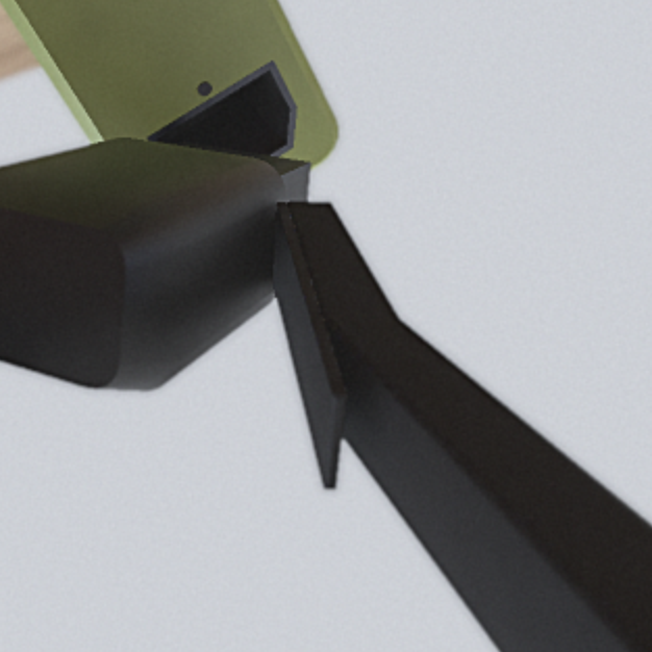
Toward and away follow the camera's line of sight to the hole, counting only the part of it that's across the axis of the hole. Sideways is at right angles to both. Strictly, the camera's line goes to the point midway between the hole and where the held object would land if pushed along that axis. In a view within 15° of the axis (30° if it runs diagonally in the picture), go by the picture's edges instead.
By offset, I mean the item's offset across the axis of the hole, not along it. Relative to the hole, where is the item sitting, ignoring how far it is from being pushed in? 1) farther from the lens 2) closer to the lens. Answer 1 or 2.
1
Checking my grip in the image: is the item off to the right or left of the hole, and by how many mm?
Left, 4 mm
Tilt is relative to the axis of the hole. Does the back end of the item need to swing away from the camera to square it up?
Yes
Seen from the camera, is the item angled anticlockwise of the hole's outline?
No
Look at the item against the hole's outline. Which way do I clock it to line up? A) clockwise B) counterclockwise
B
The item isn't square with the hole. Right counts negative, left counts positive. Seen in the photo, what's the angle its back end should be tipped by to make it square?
-23°
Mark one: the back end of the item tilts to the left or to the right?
left
